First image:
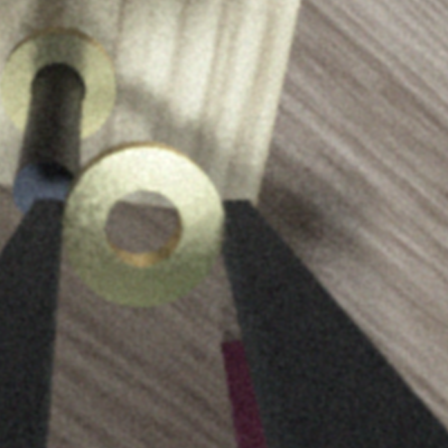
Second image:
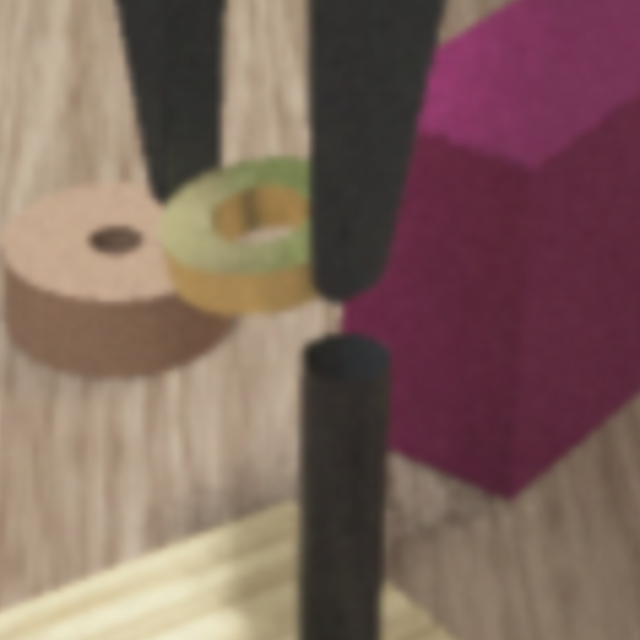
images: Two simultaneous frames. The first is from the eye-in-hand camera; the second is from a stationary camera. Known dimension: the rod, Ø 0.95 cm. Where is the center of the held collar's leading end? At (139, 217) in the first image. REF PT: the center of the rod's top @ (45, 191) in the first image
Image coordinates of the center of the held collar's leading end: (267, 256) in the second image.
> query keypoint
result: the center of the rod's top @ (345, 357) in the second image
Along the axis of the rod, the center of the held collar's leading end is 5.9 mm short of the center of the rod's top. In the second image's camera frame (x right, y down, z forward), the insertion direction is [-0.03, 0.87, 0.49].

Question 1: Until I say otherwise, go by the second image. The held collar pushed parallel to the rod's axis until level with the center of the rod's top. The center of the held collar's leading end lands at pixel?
(267, 303)
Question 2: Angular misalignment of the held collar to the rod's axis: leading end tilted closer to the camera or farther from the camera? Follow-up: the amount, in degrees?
farther, 5°
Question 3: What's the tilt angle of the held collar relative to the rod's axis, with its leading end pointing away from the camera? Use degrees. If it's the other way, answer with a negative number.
5
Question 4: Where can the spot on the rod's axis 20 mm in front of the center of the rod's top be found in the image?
(350, 190)
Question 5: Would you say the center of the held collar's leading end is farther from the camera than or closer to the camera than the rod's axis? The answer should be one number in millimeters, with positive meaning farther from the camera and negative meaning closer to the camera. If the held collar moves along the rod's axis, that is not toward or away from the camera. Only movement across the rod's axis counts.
10.3
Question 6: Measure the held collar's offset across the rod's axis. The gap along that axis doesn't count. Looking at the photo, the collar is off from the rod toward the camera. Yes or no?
No
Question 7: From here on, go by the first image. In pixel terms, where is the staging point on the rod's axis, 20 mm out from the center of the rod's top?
(37, 257)
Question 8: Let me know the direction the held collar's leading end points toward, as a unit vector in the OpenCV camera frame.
[-0.06, -0.09, 0.99]
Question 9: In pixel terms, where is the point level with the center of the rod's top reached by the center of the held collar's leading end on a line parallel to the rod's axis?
(138, 199)
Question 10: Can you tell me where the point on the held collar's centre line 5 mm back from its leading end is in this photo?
(143, 227)
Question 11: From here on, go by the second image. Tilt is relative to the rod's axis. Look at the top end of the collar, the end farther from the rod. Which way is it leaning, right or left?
Left
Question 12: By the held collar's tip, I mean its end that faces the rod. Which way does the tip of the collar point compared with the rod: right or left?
Right
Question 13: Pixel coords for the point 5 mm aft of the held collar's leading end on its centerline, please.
(260, 218)
